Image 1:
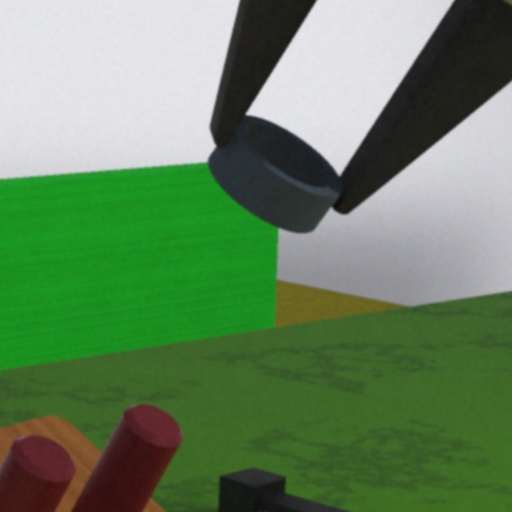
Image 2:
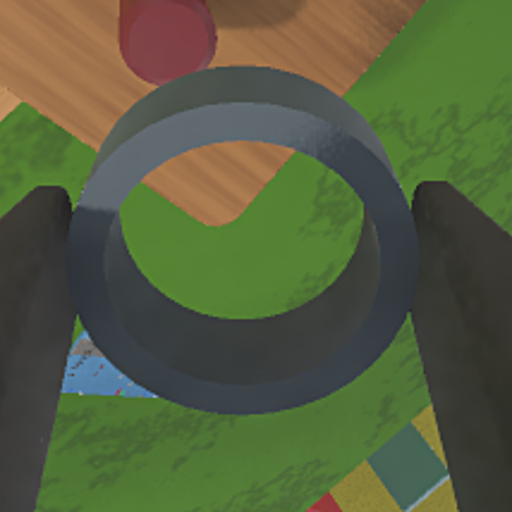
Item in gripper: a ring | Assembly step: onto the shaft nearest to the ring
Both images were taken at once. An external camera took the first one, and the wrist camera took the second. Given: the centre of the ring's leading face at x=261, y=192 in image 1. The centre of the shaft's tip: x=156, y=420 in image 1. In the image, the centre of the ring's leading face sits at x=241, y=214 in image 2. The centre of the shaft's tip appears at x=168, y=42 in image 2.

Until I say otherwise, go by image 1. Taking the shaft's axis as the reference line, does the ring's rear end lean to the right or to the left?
Right
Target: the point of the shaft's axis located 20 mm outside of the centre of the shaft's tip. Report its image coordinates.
x=183, y=370
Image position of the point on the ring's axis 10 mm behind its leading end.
x=281, y=165
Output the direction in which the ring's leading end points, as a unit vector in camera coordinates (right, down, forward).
[-0.48, 0.73, 0.49]
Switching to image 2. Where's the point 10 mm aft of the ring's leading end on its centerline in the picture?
x=242, y=253
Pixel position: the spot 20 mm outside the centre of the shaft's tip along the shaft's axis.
x=174, y=69
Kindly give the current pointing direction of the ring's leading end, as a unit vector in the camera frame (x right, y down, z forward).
[0.00, -0.37, 0.93]
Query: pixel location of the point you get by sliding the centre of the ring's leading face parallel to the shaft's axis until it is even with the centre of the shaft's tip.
x=191, y=42
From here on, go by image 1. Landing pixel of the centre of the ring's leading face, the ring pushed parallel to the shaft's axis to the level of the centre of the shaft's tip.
x=142, y=415
